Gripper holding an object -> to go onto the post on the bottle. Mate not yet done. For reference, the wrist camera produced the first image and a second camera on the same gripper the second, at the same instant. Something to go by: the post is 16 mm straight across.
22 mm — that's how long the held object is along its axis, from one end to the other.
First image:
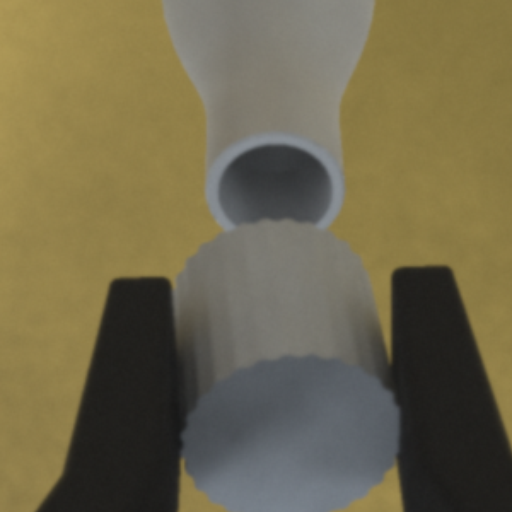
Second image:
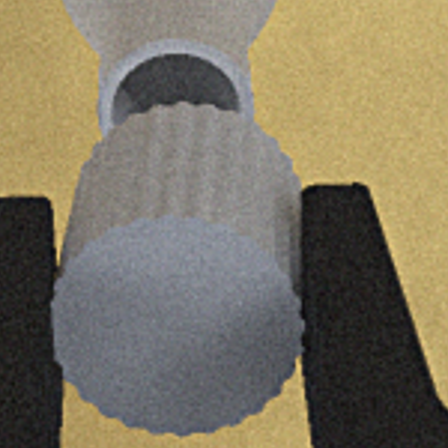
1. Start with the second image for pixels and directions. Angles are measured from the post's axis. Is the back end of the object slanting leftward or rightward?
It slants leftward.
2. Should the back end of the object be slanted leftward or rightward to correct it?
It should be slanted rightward.
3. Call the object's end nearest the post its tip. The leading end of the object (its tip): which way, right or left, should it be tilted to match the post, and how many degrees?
Left, 4°
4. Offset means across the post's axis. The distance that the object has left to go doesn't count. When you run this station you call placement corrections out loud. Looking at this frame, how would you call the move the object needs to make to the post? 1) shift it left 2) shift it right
1
